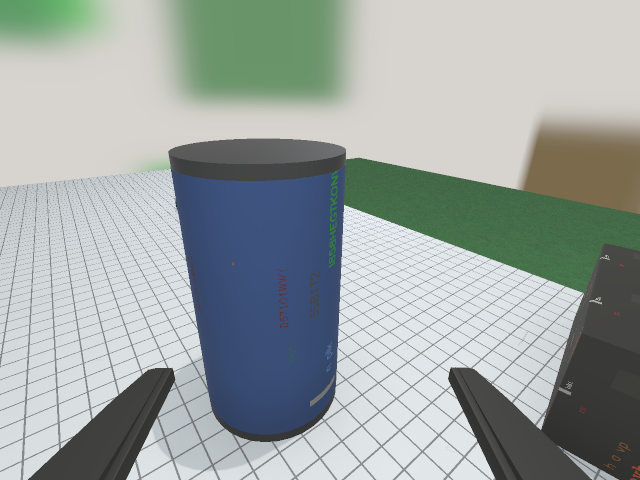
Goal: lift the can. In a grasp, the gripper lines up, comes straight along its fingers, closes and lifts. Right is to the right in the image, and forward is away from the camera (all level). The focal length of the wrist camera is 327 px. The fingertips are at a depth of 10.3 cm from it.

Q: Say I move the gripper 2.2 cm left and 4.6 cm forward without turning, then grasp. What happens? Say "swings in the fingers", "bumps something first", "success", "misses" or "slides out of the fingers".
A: success

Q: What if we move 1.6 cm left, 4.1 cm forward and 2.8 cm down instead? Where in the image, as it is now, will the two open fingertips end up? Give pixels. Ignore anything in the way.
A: [186, 349] and [372, 349]

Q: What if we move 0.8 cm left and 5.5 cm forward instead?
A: [205, 281] and [388, 281]
